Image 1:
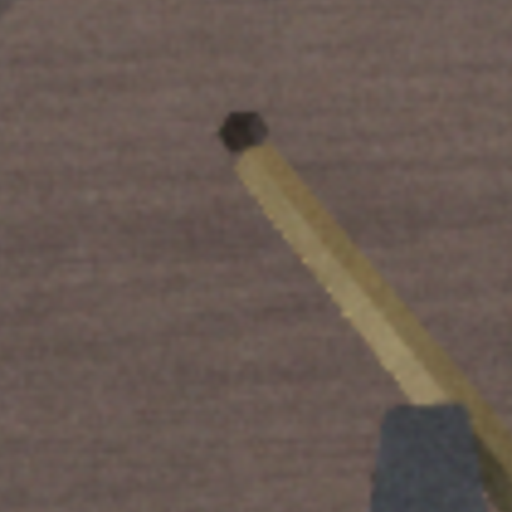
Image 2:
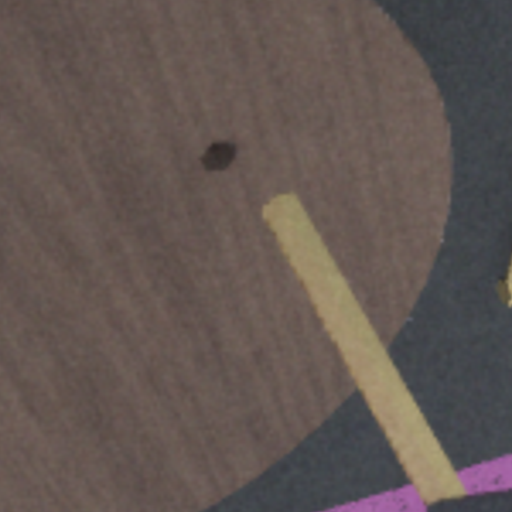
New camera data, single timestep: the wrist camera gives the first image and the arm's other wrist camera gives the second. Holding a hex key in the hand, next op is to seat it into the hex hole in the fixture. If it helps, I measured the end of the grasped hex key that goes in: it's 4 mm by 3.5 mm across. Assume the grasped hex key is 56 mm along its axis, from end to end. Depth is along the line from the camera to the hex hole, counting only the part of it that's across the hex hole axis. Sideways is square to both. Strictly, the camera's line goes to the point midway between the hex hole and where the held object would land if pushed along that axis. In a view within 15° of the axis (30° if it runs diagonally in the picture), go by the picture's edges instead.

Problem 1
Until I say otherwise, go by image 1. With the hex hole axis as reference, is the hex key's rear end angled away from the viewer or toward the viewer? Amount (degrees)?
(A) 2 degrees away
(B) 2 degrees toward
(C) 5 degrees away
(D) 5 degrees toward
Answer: C
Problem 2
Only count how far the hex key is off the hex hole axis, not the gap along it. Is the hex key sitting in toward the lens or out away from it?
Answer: in
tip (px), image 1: [257, 163]
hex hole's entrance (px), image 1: [243, 132]
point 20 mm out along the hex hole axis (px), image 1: [274, 264]
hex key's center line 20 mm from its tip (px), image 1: [369, 303]
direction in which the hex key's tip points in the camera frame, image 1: [-0.33, -0.43, 0.84]
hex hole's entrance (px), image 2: [219, 156]
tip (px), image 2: [277, 203]
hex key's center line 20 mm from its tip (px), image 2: [375, 375]
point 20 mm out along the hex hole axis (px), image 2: [306, 288]
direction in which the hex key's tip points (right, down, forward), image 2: [-0.42, -0.81, 0.41]
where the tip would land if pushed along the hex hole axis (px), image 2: [239, 146]
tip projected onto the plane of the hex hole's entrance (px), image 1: [243, 108]
